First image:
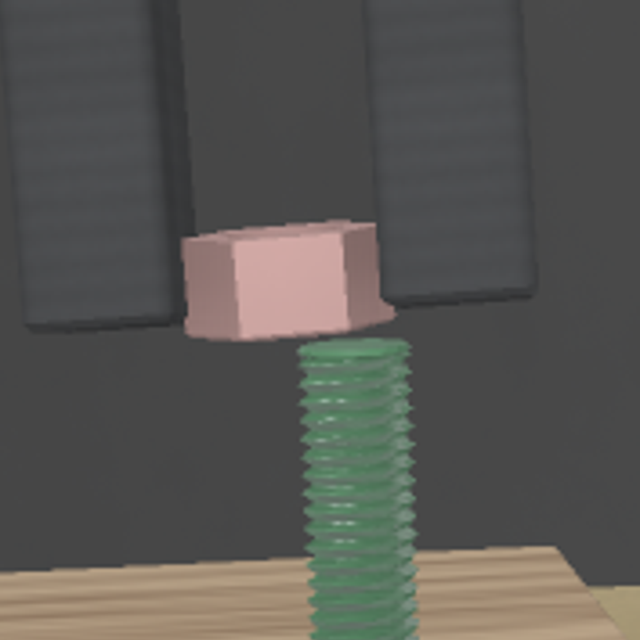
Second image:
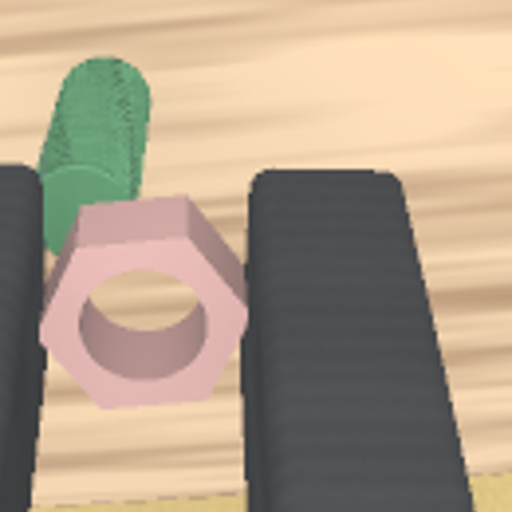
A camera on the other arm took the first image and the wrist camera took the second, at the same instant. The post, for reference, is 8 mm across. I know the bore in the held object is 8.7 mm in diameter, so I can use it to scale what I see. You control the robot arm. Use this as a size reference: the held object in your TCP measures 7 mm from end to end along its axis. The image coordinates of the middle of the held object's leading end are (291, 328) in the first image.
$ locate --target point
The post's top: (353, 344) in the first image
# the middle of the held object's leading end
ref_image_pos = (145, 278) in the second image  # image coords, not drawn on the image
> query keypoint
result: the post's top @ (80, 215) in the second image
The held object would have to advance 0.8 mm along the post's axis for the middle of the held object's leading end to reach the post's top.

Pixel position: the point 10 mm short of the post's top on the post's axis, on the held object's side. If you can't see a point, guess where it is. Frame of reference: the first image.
(348, 197)
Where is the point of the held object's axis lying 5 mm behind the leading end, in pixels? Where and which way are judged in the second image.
(143, 313)
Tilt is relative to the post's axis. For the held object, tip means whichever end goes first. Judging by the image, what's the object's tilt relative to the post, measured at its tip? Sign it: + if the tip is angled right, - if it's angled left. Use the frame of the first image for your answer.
2°
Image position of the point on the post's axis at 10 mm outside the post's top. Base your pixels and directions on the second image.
(65, 283)
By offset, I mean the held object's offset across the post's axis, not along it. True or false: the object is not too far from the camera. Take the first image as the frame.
False
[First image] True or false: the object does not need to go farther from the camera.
True
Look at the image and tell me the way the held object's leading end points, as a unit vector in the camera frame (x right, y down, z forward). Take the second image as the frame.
[0.04, -0.43, 0.90]
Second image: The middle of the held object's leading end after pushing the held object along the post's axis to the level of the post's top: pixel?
(145, 273)
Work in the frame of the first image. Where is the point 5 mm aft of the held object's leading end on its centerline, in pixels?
(285, 257)
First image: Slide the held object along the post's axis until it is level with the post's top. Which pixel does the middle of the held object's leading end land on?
(291, 340)
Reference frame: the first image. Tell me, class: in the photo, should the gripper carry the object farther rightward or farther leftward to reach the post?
It should carry it farther rightward.
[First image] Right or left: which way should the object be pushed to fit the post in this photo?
It should be pushed to the right.
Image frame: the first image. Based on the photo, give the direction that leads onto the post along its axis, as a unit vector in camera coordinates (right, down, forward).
[0.04, 0.97, 0.25]
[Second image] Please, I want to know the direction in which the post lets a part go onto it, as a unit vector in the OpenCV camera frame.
[0.07, -0.43, 0.90]
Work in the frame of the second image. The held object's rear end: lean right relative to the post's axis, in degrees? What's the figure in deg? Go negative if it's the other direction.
+2
